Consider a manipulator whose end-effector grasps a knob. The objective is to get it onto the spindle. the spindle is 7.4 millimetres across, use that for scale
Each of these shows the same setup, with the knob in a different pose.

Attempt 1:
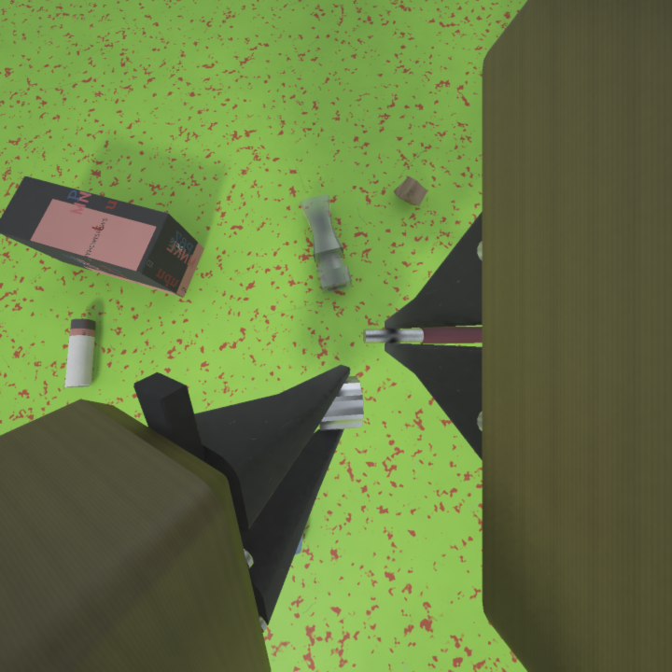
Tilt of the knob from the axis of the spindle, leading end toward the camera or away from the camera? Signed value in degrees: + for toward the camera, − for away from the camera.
0.9
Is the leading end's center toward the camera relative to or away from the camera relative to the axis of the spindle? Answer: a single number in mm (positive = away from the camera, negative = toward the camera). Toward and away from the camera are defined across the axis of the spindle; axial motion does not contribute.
9.3
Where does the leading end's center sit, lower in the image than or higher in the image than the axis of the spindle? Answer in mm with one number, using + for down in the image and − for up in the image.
33.5
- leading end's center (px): [358, 401]
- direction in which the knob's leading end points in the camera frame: [0.99, -0.04, 0.11]
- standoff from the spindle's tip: 2.3 mm

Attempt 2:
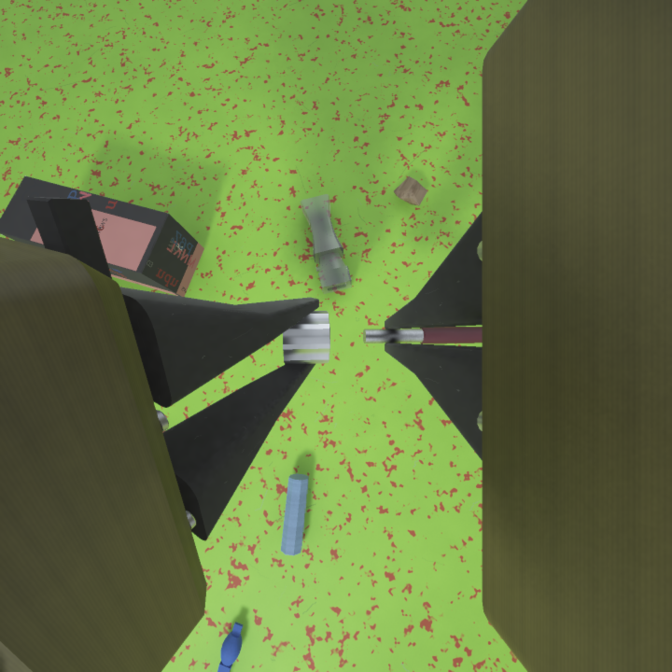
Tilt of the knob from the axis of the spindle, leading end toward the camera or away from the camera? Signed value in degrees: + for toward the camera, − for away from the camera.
0.0
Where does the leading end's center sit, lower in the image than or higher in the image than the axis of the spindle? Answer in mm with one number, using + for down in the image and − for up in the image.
0.0
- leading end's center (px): [327, 336]
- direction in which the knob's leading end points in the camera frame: [0.99, -0.01, 0.13]
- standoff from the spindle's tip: 18.9 mm

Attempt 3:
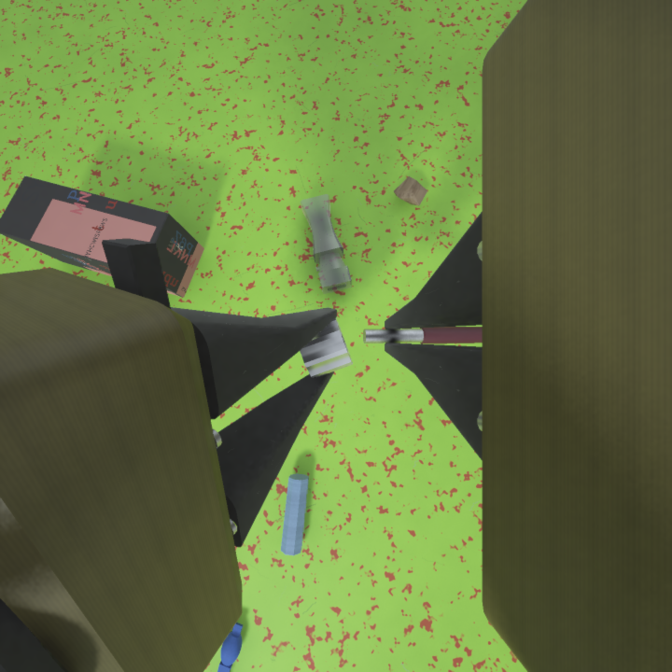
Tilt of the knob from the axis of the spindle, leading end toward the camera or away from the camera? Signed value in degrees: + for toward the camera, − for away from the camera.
9.9
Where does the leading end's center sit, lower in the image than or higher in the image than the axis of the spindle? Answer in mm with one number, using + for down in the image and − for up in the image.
1.9
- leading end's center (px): [344, 340]
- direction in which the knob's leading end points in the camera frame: [0.94, -0.35, -0.04]
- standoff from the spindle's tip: 9.9 mm

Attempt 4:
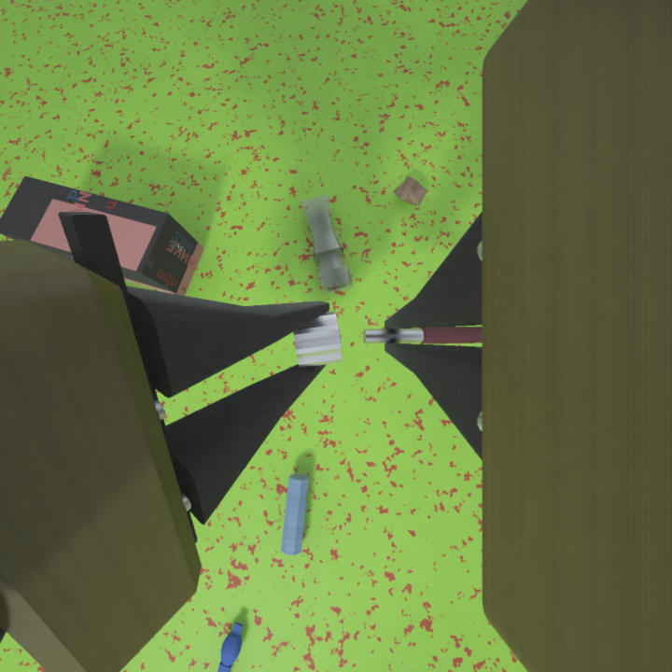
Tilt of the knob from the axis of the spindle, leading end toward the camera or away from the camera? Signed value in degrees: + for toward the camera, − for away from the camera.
2.8
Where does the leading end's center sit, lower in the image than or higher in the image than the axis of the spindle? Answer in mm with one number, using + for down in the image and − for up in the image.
-0.1
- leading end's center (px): [338, 336]
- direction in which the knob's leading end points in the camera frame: [0.99, -0.14, 0.08]
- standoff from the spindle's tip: 13.2 mm

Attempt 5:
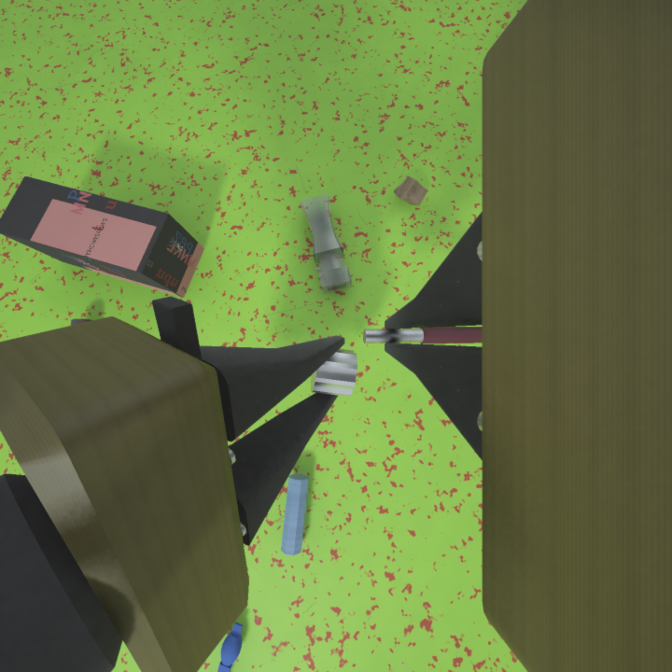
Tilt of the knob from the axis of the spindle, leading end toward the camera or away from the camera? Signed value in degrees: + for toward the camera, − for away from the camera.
-3.0
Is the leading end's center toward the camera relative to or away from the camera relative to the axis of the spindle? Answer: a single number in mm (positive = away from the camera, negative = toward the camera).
20.6
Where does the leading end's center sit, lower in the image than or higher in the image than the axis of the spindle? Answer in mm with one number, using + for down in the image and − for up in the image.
20.1
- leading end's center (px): [351, 373]
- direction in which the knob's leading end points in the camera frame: [0.98, 0.15, 0.16]
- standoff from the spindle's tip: 3.6 mm

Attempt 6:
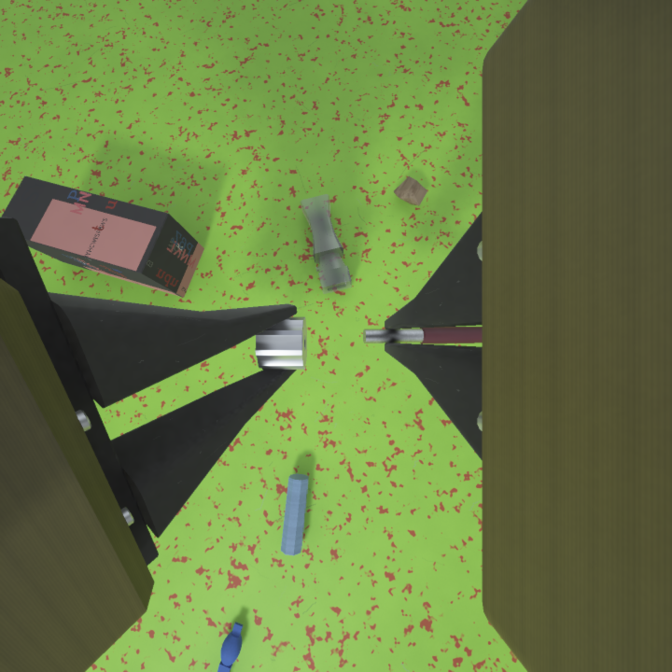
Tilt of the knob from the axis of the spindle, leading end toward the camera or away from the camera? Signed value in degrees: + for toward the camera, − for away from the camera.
6.1
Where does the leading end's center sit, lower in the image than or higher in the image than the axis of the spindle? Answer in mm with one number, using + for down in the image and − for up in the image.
3.0
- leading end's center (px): [305, 343]
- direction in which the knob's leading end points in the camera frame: [1.00, 0.00, 0.02]
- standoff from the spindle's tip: 30.2 mm

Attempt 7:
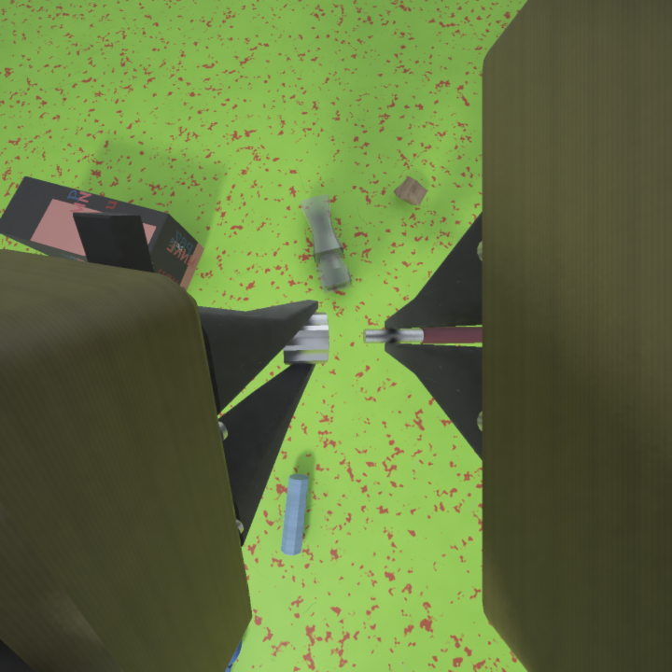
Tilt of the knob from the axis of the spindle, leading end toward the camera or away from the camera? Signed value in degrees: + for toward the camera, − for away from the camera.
-1.1
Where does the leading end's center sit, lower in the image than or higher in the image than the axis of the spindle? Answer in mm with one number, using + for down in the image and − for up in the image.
0.5
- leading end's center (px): [326, 337]
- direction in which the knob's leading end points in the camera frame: [0.99, -0.02, 0.14]
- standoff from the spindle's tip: 19.3 mm

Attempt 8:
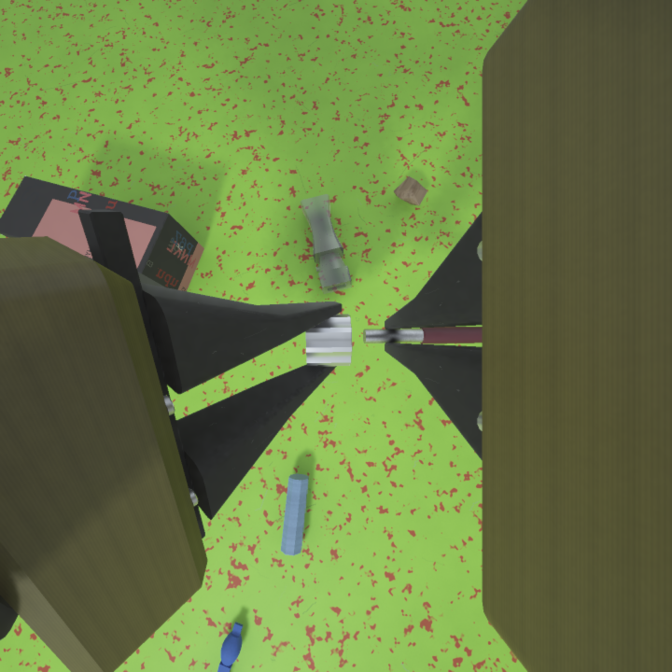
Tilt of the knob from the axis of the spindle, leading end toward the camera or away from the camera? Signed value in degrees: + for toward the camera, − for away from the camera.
4.8
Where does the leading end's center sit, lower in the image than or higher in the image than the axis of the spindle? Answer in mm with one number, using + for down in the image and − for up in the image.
1.7
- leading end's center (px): [349, 339]
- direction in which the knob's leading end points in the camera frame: [1.00, -0.01, 0.04]
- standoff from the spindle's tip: 7.5 mm
